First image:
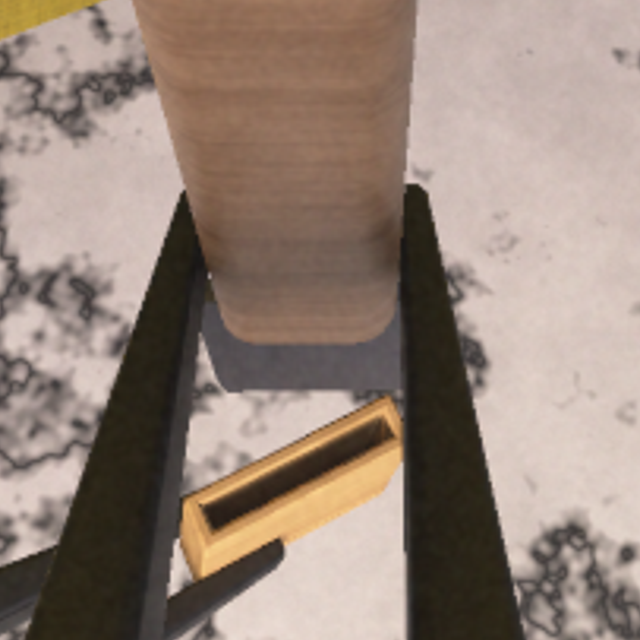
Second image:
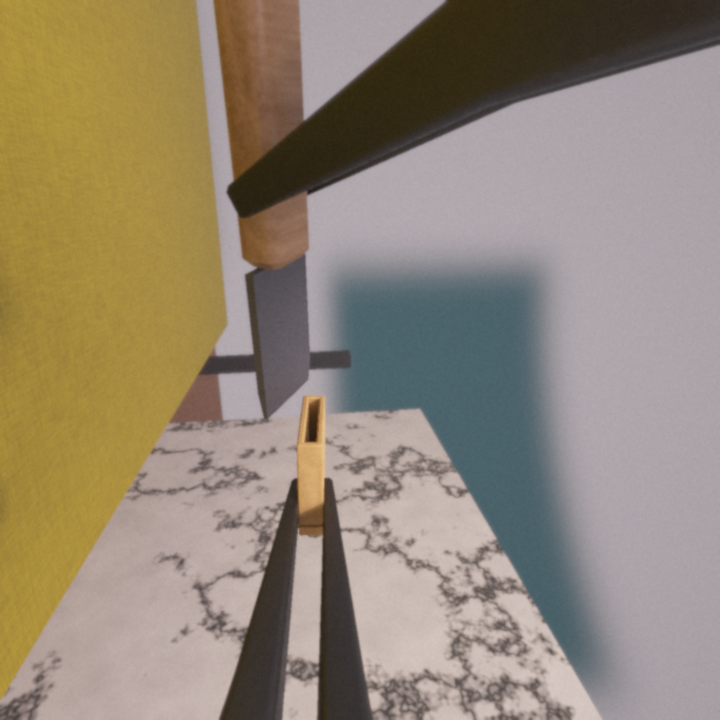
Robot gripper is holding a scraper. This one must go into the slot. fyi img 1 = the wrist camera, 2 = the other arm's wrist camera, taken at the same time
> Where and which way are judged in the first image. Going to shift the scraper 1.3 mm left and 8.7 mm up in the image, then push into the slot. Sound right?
Not yet. That move goes the wrong way. Swing the scraper's rear end 7 degrees right and 2 degrees up in the image, pivoting on its tip. Turn it 27 degrees counterclockwise, as seen from its rear end. Shift the scraper 1.3 mm left and 8.7 mm down in the image. Then push it straight in.
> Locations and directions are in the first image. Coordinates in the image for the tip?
(318, 386)
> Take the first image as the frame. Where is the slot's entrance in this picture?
(301, 469)
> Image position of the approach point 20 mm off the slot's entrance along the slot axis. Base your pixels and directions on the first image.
(316, 426)
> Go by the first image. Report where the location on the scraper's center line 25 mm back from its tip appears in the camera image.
(313, 329)
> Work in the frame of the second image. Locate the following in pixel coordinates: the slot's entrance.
(312, 417)
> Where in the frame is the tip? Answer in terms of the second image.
(287, 398)
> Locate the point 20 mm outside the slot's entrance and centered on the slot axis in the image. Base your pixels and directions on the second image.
(311, 349)
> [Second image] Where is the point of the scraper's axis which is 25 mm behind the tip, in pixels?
(281, 316)
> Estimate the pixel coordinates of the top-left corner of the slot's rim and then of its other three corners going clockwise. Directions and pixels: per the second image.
(308, 397), (319, 397), (316, 441), (303, 441)
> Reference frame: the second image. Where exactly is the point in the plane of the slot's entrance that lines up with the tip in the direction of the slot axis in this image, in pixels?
(287, 408)
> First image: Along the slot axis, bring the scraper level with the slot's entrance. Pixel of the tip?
(316, 393)
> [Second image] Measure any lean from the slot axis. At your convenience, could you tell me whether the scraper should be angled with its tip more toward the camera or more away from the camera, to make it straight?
Toward
